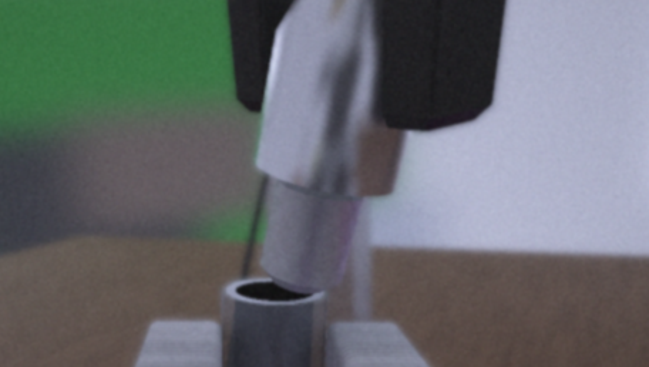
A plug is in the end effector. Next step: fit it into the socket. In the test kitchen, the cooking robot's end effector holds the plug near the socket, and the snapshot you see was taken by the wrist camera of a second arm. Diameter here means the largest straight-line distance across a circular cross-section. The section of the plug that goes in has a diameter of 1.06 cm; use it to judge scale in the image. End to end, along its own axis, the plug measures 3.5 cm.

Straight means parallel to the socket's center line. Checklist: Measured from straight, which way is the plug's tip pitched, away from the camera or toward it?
The tip is pitched 9° away from the camera.

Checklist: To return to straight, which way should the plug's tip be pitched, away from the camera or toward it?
The tip should be pitched 9° toward the camera.

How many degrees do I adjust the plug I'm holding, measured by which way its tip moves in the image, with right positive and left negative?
10°

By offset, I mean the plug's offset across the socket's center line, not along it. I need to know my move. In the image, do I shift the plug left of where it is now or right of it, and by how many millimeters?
Left of it, 3.2 mm

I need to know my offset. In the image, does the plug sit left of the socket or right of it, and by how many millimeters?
Right of it, 3.2 mm

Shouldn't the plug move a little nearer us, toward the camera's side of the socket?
No

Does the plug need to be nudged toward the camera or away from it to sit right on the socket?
Away from it

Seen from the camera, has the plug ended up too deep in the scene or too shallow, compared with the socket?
Too shallow
